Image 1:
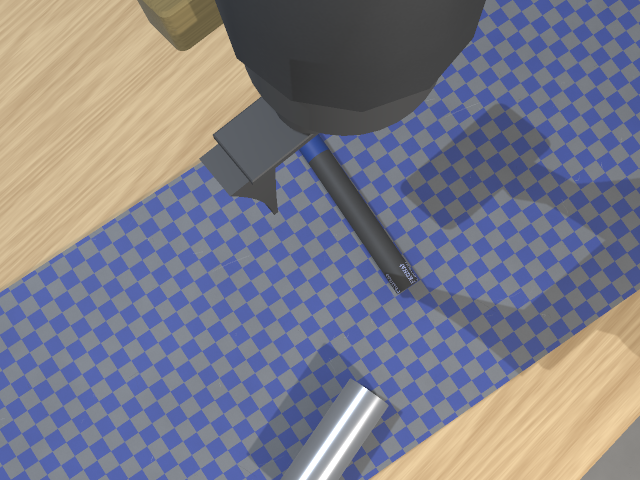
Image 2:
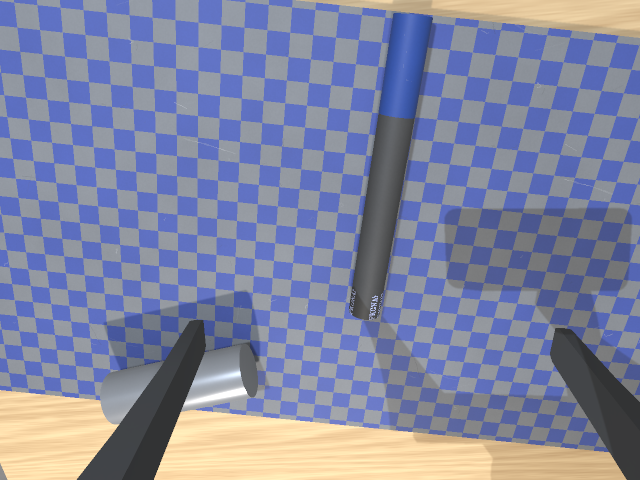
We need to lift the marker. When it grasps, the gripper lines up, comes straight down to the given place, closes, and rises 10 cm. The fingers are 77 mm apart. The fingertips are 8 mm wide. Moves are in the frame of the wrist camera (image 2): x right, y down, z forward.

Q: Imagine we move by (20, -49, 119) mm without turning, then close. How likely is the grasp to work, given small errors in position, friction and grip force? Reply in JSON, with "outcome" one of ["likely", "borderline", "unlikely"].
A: {"outcome": "likely"}

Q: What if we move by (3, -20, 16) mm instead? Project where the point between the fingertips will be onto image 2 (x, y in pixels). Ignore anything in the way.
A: (380, 246)

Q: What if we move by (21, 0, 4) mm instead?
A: (465, 334)

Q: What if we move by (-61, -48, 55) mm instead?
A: (175, 161)

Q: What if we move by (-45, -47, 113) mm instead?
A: (247, 183)
